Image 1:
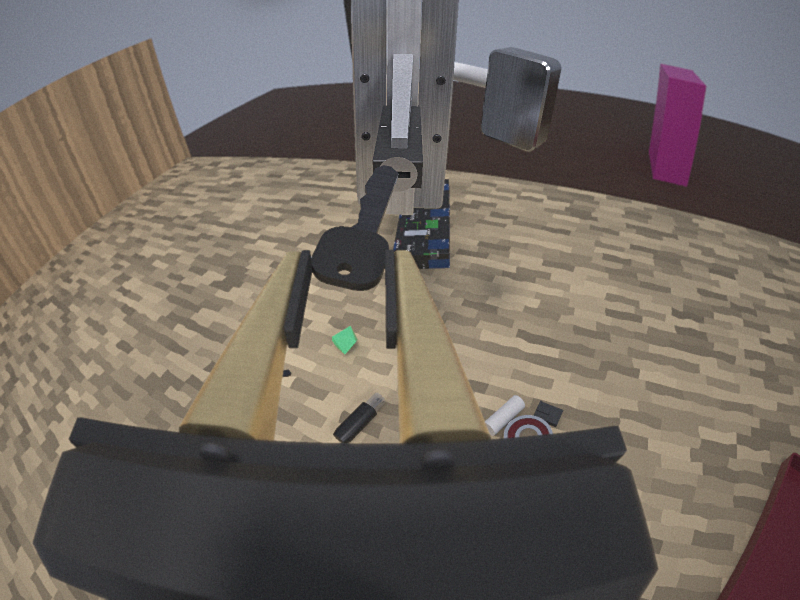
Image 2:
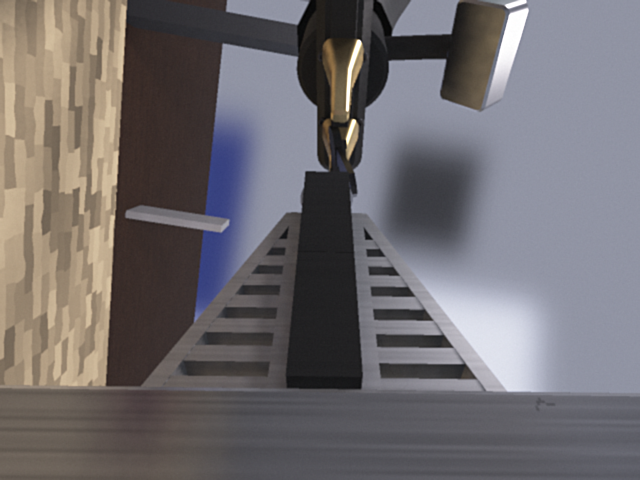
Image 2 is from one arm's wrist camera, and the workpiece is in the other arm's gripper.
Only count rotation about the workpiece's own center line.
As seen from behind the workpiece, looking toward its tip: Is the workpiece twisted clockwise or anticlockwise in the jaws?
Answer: Clockwise

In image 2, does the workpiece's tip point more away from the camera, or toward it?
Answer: Toward
